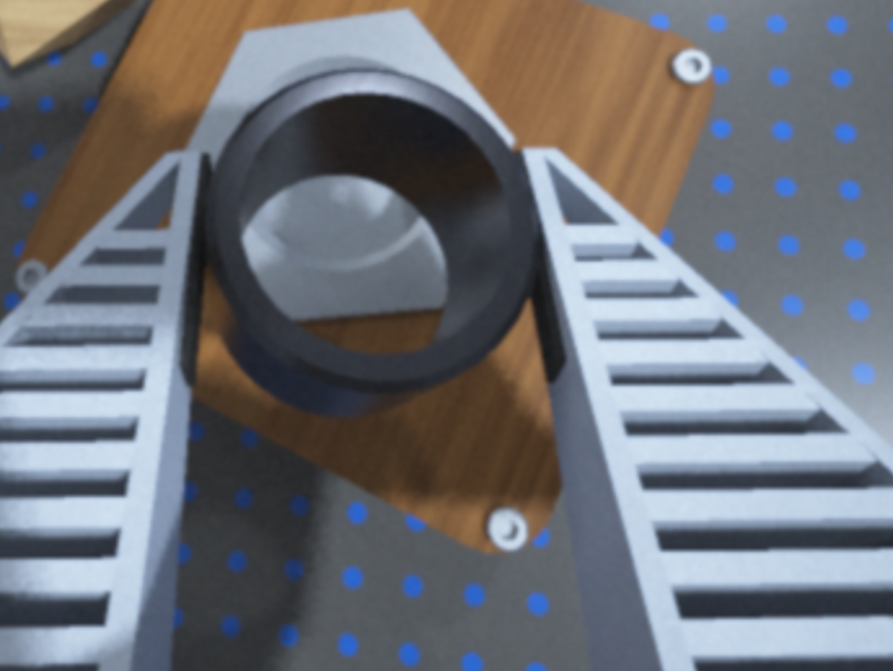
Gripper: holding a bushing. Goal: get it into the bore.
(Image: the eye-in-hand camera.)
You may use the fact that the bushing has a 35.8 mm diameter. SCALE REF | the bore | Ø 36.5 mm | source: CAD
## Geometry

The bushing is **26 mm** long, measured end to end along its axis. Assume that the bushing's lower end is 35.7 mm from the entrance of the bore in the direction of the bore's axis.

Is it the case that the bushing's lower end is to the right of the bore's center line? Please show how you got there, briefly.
Leading end at (342, 275), bore at (337, 159)
Gap along the axis ≈ 35.7 mm
Pushed straight in, it lands at (370, 293)
Its miss has a component of 31.8 px to the right
Scale that way ≈ 5.53 px/mm
Offset = 31.8 / 5.53 = 5.8 mm
=> Yes
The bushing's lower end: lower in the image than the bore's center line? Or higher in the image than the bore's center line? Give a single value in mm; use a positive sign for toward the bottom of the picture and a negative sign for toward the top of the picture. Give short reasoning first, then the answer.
Leading end at (342, 275), bore at (337, 159)
Gap along the axis ≈ 35.7 mm
Pushed straight in, it lands at (370, 293)
Its miss has a component of 134.6 px toward the bottom of the picture
Scale that way ≈ 5.55 px/mm
Offset = 134.6 / 5.55 = 24.3 mm
=> 24.3
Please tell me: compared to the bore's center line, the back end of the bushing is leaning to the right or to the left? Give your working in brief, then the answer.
Leading end at (342, 275)
20 mm back along its center line: (368, 230)
If it were straight, that would be at (316, 260)
The difference has a component of 50.4 px to the right
At about 8.98 px/mm, that's 50.4 / 8.98 = 5.6 mm
Its back end leans asin(5.6 / 20) = 16° that way, so its leading end points to the left
=> Right
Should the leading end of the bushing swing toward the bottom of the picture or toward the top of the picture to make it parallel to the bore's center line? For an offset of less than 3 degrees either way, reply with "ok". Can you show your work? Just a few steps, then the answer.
Leading end at (342, 275)
20 mm back along its center line: (368, 230)
If it were straight, that would be at (316, 260)
The difference has a component of 29.8 px toward the top of the picture
At about 9.09 px/mm, that's 29.8 / 9.09 = 3.3 mm
Its back end leans asin(3.3 / 20) = 9° that way, so its leading end points toward the bottom of the picture
=> Up
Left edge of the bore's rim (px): (241, 163)
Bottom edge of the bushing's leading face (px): (346, 417)
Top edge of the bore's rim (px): (337, 66)
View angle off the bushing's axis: 17 degrees
